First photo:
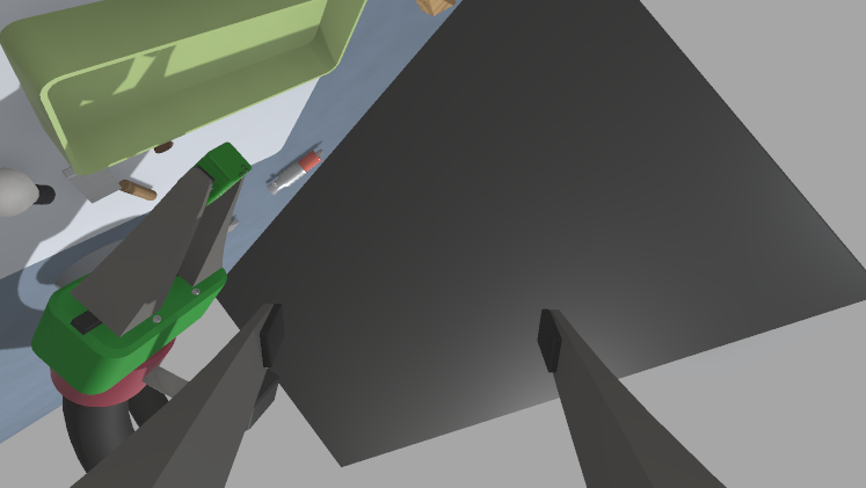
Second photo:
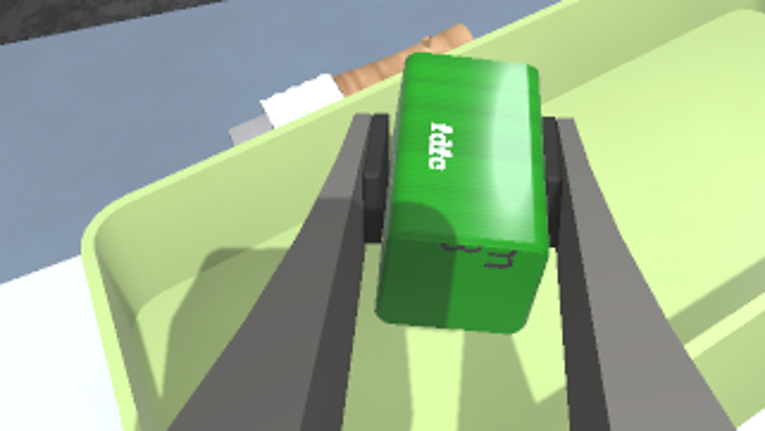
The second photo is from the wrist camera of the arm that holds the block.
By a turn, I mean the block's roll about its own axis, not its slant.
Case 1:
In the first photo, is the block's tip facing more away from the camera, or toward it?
toward

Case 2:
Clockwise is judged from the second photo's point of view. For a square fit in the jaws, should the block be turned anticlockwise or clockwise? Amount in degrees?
anticlockwise, 8 degrees

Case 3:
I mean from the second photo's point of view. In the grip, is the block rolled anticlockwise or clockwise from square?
clockwise

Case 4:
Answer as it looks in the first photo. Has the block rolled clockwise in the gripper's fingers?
no

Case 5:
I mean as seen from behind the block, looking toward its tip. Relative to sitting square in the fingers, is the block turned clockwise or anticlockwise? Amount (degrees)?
clockwise, 8 degrees

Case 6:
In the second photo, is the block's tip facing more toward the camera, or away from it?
away
